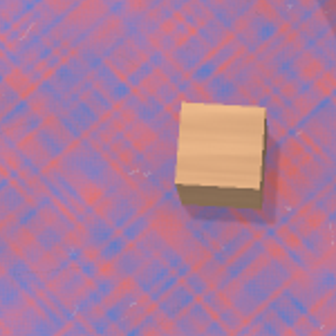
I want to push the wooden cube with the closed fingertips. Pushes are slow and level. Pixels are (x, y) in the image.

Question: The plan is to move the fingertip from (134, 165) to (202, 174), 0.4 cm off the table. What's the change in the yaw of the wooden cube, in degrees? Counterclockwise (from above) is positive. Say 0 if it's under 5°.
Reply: 23
